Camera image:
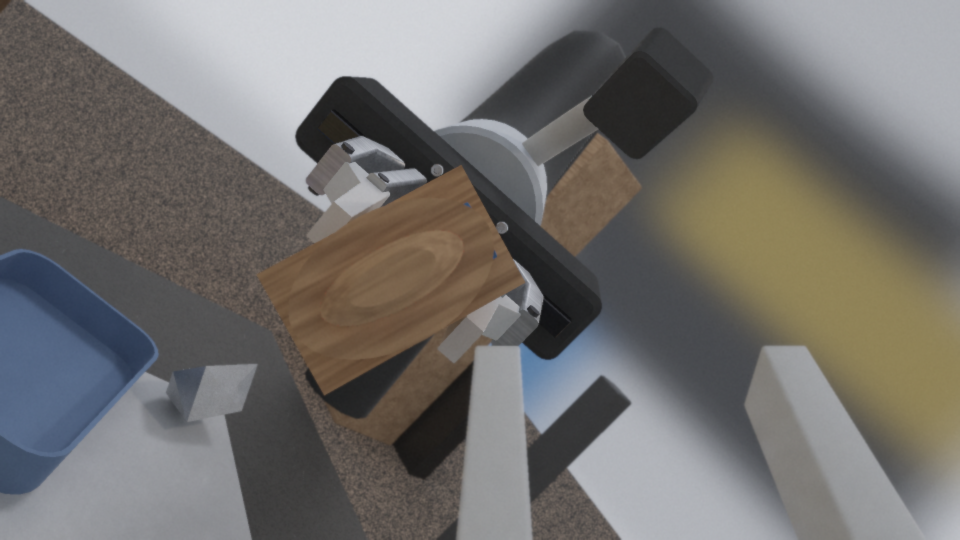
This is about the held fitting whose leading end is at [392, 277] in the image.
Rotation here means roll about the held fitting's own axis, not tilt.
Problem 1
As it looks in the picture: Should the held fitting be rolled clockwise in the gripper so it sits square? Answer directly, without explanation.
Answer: No
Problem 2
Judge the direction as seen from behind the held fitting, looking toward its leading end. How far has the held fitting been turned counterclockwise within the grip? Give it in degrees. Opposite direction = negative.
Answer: 20.0
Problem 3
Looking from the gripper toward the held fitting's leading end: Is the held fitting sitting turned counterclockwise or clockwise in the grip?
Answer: Counterclockwise
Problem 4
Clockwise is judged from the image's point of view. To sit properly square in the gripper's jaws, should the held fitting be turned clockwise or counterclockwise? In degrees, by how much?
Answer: Counterclockwise, 20.0°
